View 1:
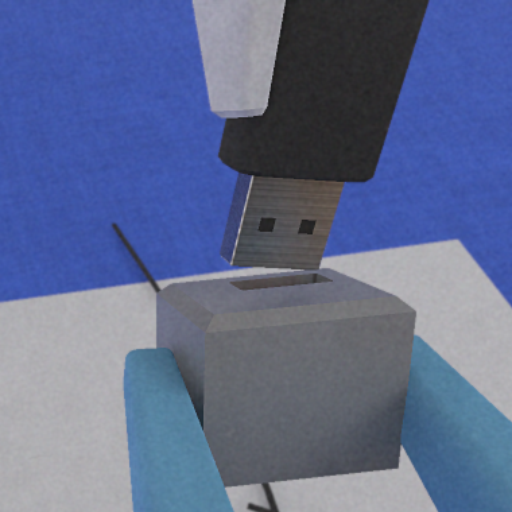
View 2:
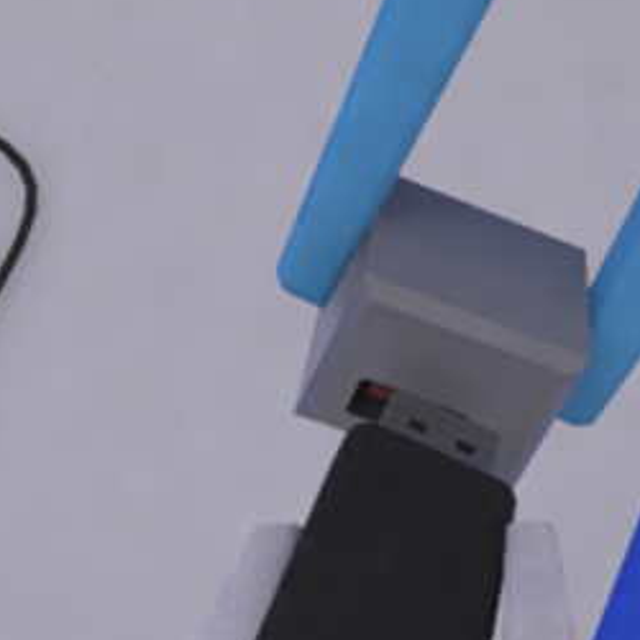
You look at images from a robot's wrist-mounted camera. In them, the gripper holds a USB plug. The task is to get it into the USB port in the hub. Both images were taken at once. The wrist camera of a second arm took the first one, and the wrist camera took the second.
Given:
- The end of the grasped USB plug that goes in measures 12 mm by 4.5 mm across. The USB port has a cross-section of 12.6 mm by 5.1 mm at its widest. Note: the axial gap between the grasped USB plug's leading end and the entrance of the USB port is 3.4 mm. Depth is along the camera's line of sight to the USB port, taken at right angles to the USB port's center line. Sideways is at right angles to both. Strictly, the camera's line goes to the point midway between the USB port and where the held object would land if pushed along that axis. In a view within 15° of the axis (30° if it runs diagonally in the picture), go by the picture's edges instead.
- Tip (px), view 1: (268, 263)
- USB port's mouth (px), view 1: (280, 281)
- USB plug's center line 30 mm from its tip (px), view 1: (335, 11)
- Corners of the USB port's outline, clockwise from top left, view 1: (227, 282), (316, 273), (334, 281), (241, 290)
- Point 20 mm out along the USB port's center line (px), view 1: (288, 127)
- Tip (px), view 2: (440, 427)
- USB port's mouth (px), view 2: (407, 414)
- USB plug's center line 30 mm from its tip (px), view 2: (387, 603)
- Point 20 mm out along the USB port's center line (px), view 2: (389, 552)
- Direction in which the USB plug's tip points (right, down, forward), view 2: [0.06, -0.27, 0.96]
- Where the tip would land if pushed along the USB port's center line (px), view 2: (442, 406)
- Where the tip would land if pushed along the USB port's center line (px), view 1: (266, 288)

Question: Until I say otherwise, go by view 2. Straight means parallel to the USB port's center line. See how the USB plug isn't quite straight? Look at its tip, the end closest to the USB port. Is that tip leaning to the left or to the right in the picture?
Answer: Right

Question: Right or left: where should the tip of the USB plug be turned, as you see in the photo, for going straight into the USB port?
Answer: left

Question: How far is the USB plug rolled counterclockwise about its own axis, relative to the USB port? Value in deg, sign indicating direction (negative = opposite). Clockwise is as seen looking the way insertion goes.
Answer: 0

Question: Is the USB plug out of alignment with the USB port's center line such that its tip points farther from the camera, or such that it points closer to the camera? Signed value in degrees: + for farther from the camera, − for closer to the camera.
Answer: 11

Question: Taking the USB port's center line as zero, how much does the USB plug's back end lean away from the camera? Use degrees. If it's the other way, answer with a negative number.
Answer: -11

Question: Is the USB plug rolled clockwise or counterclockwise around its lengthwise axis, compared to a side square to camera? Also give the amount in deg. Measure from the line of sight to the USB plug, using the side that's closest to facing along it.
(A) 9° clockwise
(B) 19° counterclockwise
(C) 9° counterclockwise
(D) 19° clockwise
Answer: A

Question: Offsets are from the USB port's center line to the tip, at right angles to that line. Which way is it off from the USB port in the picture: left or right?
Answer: Right

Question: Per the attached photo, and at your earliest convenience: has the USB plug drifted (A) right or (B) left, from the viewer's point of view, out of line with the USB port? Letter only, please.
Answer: A

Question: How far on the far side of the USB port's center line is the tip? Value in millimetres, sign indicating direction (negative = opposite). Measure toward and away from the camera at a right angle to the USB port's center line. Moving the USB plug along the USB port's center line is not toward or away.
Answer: -2

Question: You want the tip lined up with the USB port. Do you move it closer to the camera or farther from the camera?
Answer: Farther

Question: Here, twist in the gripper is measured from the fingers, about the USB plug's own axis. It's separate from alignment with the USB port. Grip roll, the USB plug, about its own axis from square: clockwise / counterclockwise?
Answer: Clockwise

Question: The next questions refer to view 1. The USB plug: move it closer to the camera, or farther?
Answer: Farther

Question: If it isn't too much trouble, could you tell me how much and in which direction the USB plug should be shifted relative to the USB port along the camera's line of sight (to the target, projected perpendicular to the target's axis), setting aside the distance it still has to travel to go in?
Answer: 4 mm away from the camera
